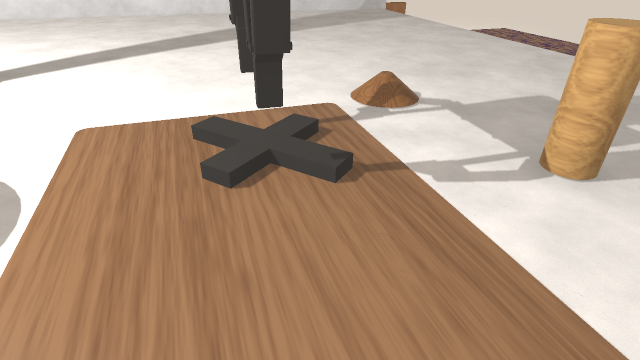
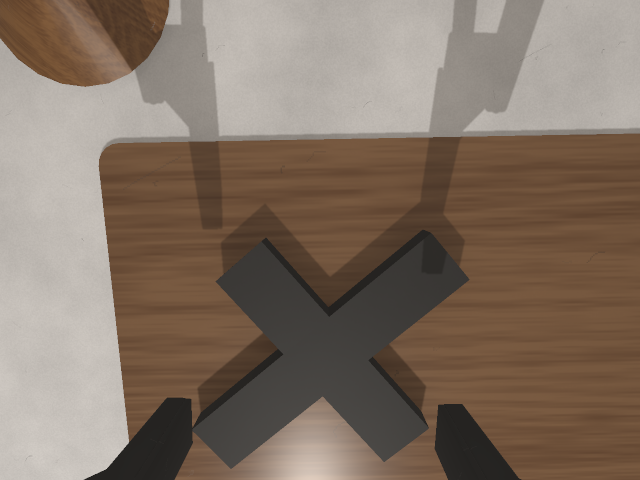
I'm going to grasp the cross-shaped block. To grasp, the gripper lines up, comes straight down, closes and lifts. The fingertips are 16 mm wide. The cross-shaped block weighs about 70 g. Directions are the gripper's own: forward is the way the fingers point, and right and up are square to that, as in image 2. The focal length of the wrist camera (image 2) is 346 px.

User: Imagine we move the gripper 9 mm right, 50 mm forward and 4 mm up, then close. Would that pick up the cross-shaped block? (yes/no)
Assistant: yes

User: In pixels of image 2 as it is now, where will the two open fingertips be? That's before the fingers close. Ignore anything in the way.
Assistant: [249, 343] and [420, 347]

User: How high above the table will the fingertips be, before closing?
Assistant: 4 mm

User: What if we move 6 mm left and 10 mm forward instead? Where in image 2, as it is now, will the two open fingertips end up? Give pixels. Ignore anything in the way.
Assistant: [185, 401] and [409, 406]

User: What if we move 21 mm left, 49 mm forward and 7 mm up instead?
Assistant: [186, 335] and [358, 340]

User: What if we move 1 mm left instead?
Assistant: [189, 420] and [433, 426]

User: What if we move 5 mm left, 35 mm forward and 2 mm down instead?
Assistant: [210, 371] and [397, 375]
